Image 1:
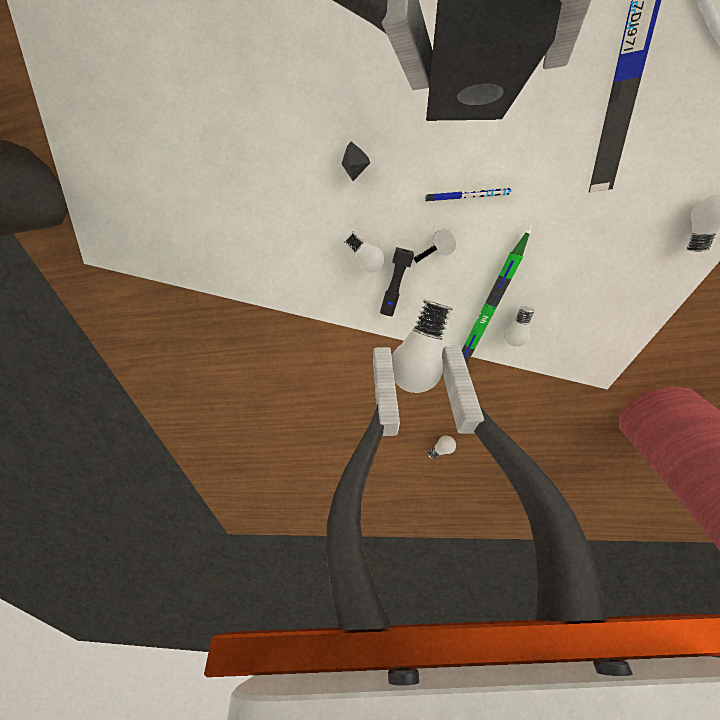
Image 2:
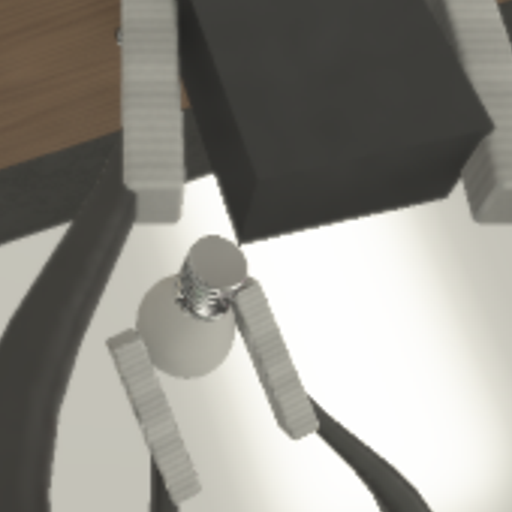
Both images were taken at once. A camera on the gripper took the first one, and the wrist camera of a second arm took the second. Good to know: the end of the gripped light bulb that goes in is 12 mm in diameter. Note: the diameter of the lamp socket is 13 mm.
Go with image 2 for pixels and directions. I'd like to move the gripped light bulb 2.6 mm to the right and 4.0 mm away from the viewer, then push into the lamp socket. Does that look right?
Not yet. Tilt the gripped light bulb's tail end 7° to the right and 13° away from the viewer, pivoting on its leading end. Then make that move, and guide it straight in.
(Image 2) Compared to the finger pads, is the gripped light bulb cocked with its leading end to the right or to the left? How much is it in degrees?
17° right
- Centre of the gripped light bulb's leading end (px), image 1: [438, 303]
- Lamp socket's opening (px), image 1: [479, 95]
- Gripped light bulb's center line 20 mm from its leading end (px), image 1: [420, 354]
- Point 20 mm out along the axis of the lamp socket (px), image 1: [468, 172]
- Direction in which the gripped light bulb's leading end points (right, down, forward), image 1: [0.28, -0.93, -0.26]
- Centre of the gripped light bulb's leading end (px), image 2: [219, 261]
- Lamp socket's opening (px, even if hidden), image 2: [291, 62]
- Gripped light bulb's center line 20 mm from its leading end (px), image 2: [192, 313]
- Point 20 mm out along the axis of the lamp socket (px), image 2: [270, 136]
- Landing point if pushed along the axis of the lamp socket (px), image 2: [265, 81]
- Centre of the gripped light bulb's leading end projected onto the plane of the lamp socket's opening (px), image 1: [465, 92]
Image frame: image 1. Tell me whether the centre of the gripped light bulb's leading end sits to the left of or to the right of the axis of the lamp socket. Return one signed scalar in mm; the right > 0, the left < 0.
-4.1
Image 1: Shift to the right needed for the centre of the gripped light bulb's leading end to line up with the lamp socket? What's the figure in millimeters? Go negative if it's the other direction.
+4.1
